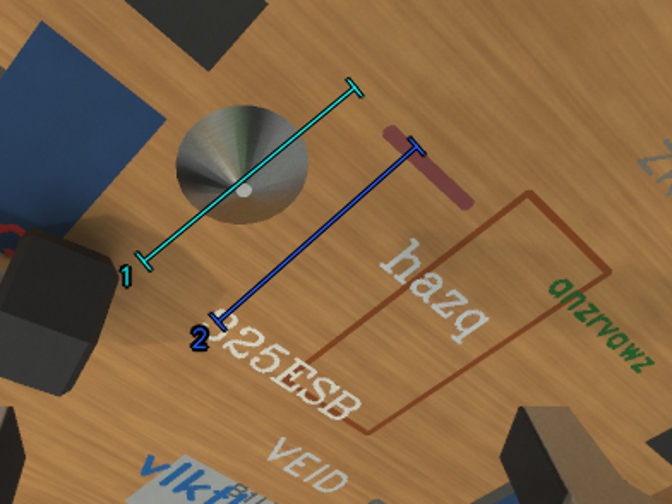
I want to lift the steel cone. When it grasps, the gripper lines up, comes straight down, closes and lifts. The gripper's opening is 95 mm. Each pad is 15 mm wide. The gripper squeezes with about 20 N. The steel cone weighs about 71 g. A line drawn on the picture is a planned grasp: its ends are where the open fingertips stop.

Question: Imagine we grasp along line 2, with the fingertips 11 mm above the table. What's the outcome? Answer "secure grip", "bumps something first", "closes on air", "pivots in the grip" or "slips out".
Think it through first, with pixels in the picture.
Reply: Open fingertips: (217, 321) and (416, 146)
Way in: clear.
Between the pads: nothing. They close 16 mm to the side of it.
Answer: closes on air
